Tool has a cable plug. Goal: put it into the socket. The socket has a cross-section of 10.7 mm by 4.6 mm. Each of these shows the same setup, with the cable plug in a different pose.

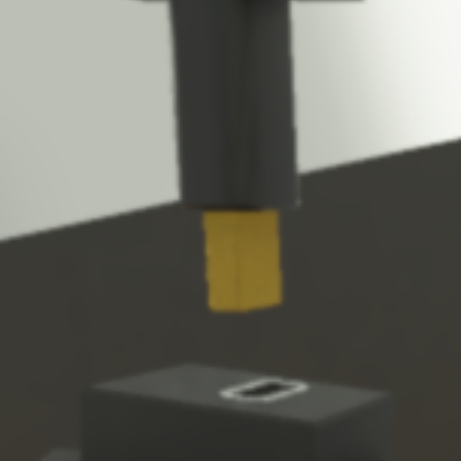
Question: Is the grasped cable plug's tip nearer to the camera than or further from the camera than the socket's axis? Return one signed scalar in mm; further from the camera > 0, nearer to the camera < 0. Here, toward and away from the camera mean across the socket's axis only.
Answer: -6.9
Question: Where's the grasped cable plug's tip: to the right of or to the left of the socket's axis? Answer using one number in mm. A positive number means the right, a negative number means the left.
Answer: -2.4
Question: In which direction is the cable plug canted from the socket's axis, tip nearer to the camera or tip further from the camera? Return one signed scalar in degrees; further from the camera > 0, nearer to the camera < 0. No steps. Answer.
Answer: -2
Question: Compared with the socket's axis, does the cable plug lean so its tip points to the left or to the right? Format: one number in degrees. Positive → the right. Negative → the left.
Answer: 4
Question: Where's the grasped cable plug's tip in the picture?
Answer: (246, 307)
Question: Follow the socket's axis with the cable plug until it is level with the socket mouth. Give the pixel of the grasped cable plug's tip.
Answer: (244, 401)
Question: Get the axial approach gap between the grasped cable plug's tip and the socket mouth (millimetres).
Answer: 11.2

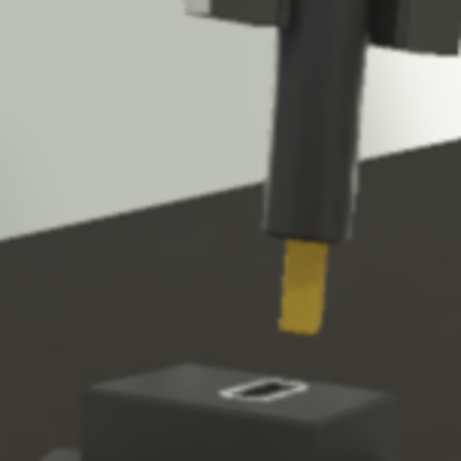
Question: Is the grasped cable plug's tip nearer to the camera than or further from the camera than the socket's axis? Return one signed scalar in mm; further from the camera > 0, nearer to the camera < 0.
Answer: 0.2
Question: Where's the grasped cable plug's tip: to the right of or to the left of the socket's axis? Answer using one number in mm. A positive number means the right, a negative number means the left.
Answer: 4.1
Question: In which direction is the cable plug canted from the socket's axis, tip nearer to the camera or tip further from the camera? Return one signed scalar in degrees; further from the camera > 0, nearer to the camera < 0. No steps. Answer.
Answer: 1
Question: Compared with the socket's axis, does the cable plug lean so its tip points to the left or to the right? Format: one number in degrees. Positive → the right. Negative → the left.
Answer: -2
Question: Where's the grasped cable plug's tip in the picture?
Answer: (301, 326)
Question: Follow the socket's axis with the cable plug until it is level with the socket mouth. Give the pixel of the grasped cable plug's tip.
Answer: (299, 391)
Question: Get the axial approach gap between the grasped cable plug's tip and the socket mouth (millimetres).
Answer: 8.1

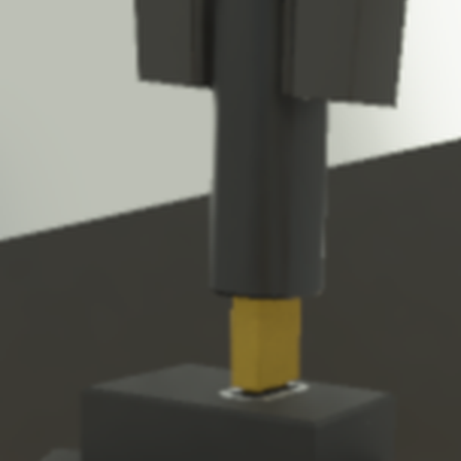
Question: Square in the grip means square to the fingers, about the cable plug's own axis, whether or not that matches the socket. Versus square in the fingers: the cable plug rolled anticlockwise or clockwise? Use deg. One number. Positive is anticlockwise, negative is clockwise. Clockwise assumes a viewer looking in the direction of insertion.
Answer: 0
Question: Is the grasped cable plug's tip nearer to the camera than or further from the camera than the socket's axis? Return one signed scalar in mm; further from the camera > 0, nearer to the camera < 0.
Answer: 0.0
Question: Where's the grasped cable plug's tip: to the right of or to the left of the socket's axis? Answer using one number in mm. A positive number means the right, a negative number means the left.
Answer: 0.0
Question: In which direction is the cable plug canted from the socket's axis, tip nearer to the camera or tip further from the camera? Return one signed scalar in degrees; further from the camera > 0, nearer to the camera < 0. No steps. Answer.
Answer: 0
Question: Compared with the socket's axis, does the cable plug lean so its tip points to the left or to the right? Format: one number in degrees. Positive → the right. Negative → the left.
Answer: 0
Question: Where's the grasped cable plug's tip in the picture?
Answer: (265, 383)
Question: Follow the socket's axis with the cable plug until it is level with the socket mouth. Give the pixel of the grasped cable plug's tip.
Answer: (265, 390)
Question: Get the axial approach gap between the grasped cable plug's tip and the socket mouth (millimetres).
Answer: 0.9

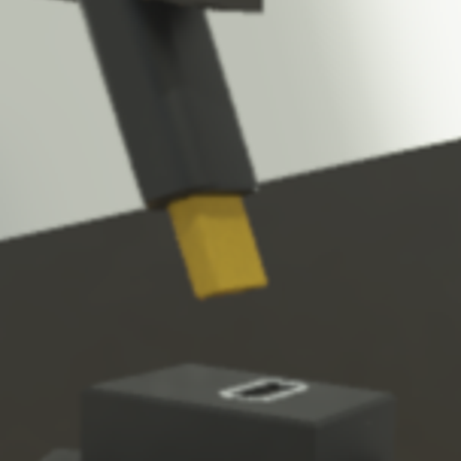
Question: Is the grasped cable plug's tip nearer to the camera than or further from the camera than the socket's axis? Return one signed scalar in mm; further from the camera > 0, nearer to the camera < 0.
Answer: -1.5
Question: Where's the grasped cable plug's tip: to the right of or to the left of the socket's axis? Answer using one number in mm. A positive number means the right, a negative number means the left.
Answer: -4.0
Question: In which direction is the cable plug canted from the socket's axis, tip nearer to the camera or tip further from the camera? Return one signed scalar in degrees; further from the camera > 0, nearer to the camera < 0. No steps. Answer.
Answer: -11
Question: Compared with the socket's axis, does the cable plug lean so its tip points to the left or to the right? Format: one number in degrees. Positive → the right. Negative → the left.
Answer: 18
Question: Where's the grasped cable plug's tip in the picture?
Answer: (233, 291)
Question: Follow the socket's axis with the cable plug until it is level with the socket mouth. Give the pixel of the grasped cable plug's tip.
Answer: (231, 391)
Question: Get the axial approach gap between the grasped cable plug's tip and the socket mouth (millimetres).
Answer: 12.2

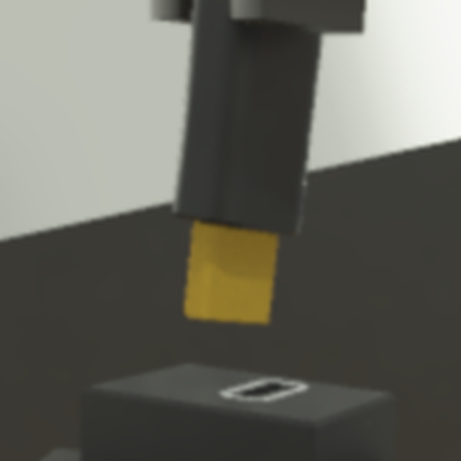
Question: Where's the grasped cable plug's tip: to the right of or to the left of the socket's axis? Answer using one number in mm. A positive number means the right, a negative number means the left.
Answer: -4.7
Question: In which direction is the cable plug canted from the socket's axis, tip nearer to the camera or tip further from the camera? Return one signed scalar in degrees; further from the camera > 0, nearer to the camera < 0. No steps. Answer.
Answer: -4
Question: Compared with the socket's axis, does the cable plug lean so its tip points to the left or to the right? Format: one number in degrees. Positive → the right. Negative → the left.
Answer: -5
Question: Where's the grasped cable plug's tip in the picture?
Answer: (226, 319)
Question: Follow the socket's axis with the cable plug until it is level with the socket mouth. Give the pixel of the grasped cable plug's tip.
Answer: (225, 388)
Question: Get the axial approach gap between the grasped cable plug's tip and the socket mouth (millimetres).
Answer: 8.5

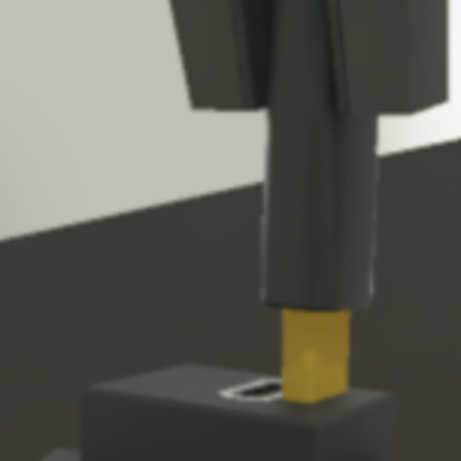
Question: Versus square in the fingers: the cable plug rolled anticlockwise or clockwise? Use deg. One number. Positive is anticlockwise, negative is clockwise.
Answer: 0
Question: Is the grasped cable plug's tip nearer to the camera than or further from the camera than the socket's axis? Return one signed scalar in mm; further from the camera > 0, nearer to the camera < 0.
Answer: -3.2
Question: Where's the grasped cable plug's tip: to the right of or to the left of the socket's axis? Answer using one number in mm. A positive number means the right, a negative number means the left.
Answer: 5.9
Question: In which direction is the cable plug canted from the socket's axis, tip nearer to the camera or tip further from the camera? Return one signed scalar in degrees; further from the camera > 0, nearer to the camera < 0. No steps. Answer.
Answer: -1
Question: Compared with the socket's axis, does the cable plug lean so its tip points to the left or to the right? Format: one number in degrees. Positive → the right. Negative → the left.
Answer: 0
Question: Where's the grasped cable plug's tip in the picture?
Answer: (315, 396)
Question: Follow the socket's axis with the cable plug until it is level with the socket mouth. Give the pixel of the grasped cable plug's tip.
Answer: (315, 397)
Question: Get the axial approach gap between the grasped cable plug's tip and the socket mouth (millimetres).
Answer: 0.2

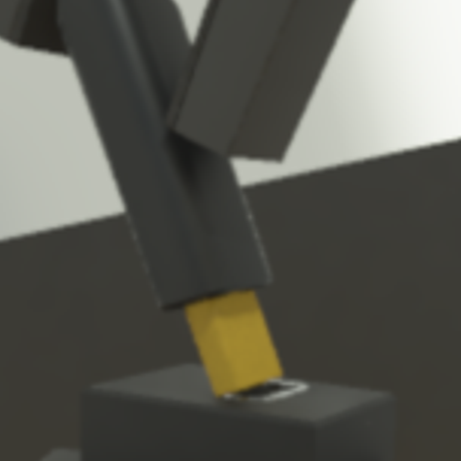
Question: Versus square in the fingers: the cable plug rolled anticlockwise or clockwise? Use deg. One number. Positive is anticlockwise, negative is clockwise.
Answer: 2
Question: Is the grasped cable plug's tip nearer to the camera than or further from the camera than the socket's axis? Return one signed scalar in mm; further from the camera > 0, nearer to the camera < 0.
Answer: -2.9
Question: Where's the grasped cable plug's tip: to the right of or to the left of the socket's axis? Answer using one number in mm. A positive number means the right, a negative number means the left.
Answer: -1.8
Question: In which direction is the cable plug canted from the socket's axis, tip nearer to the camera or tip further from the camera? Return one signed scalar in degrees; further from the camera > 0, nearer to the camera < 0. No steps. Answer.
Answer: -9
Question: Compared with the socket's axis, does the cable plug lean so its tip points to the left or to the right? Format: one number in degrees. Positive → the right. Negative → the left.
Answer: 20
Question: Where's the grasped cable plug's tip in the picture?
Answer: (250, 386)
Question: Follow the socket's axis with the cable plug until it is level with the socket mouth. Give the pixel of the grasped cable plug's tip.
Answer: (250, 394)
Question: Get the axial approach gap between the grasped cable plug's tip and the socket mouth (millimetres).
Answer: 1.0

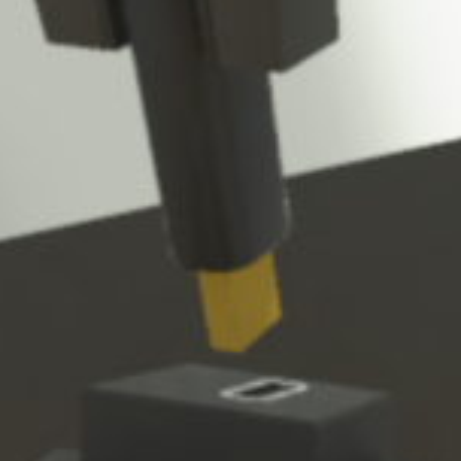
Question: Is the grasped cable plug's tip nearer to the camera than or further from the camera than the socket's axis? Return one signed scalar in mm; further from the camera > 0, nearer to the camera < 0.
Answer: -3.7
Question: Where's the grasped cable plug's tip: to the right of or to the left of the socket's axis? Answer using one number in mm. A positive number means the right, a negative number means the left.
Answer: -2.3
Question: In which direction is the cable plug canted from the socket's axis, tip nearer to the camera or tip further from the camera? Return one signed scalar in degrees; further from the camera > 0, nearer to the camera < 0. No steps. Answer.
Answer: 19
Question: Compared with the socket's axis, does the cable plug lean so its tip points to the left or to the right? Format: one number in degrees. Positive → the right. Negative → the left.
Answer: 9
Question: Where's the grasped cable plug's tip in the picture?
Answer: (247, 331)
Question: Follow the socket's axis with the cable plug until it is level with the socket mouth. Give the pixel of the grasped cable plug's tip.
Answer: (245, 395)
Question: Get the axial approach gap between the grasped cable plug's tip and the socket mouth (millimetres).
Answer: 7.8
